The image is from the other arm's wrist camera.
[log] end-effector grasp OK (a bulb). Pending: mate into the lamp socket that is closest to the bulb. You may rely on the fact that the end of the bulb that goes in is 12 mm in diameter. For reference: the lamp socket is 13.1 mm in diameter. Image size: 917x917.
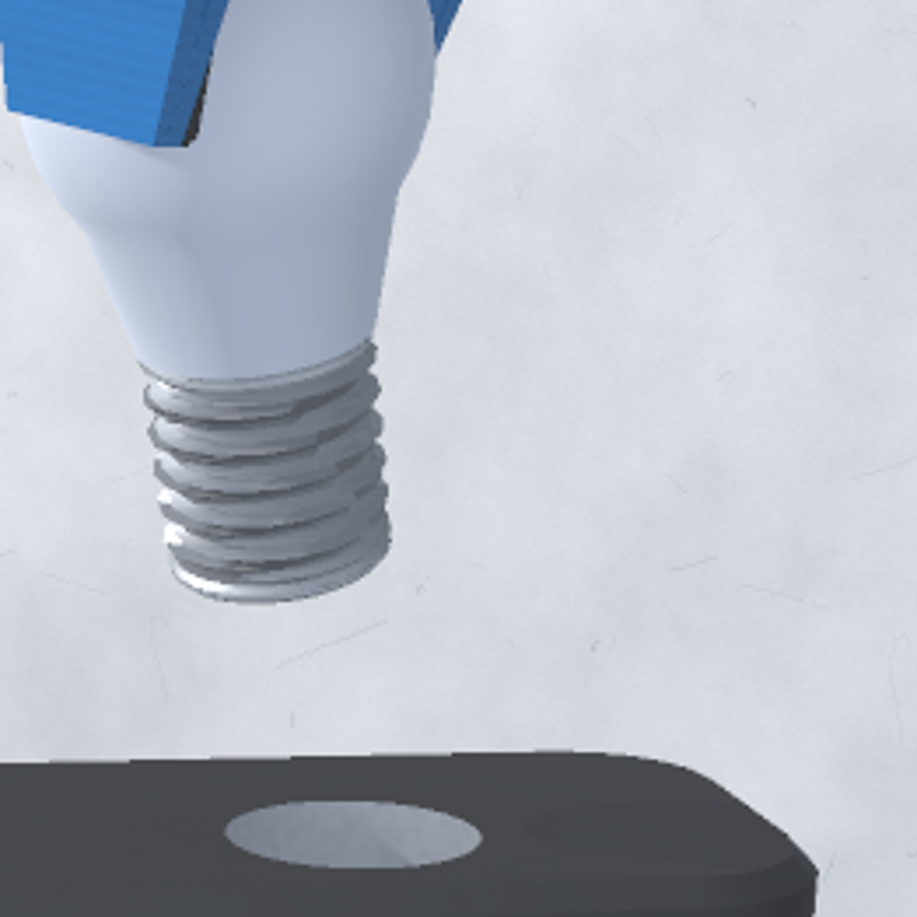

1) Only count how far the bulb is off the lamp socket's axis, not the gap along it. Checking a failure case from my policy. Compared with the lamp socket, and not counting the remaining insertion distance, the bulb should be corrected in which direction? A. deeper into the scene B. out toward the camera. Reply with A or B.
B
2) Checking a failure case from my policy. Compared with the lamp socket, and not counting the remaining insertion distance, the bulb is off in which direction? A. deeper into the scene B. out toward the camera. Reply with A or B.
A
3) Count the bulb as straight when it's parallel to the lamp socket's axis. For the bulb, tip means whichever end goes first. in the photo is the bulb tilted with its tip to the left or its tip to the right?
right
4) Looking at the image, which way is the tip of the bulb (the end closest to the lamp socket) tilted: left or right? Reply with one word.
right
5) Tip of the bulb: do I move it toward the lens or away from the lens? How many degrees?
Toward the lens, 15°
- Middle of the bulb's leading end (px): (280, 557)
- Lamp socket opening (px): (352, 833)
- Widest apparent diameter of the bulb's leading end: 221 px
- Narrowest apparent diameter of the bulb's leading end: 92 px
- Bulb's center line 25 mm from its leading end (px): (223, 62)
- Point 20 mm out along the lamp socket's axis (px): (366, 435)
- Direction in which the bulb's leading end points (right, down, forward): [0.13, 0.82, 0.55]
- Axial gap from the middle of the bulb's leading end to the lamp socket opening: 13.0 mm
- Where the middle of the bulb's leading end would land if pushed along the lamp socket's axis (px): (274, 799)
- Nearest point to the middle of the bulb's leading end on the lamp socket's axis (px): (361, 579)
